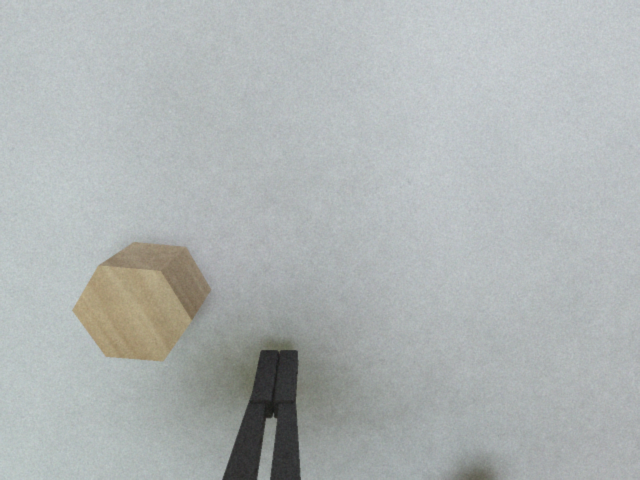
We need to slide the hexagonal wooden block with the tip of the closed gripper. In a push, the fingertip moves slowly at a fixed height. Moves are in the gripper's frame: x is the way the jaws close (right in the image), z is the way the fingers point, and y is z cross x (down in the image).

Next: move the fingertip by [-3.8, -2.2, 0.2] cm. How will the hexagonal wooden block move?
It slides along with almost no turn.

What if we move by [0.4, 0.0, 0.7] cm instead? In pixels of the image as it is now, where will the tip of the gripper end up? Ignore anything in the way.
[290, 345]
